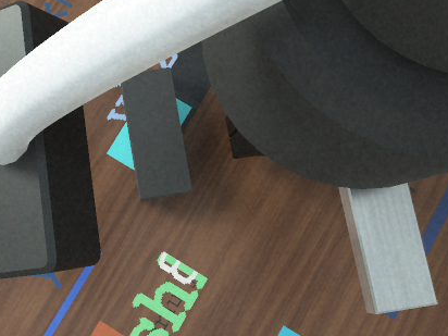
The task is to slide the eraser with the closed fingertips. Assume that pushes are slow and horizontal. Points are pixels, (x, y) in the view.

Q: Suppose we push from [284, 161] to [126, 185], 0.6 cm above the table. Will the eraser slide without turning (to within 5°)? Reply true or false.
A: false
